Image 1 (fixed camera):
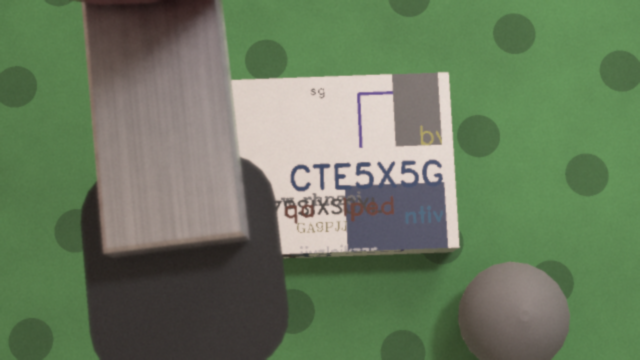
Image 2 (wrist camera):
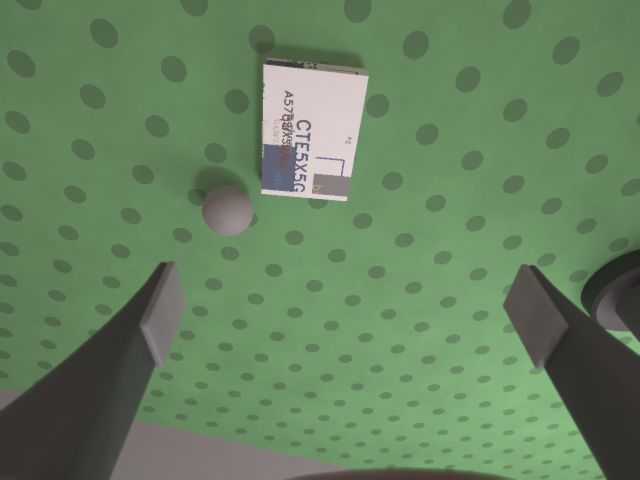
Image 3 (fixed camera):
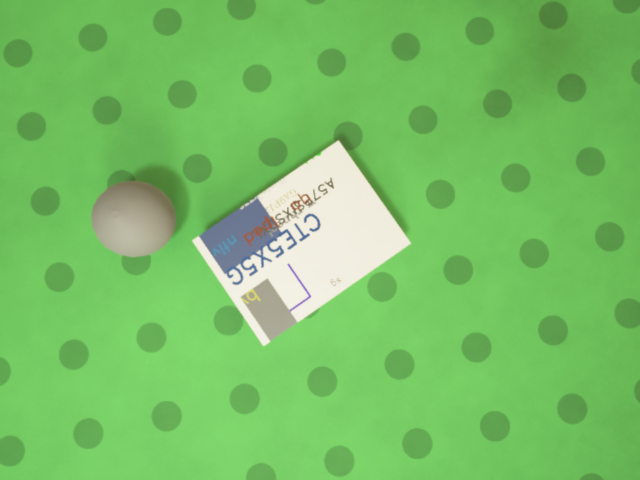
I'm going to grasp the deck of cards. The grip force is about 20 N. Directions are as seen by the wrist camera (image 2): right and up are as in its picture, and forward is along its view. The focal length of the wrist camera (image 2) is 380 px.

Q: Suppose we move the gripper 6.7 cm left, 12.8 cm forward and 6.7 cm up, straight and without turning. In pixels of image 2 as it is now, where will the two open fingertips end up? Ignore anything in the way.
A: (148, 148) and (297, 150)

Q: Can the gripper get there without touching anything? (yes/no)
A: yes

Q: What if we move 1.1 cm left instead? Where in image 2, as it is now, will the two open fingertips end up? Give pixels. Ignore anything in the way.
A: (141, 282) and (471, 285)

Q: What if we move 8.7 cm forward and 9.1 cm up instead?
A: (244, 81) and (424, 85)

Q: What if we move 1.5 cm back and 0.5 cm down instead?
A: (159, 312) and (542, 314)

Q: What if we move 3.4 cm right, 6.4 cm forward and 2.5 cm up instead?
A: (310, 209) and (514, 211)

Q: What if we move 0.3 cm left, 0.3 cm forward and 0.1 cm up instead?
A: (174, 278) and (495, 280)

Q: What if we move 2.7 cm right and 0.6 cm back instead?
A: (278, 285) and (626, 287)

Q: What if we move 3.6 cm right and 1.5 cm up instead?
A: (312, 227) and (639, 230)

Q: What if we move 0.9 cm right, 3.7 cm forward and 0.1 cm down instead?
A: (240, 274) and (484, 276)
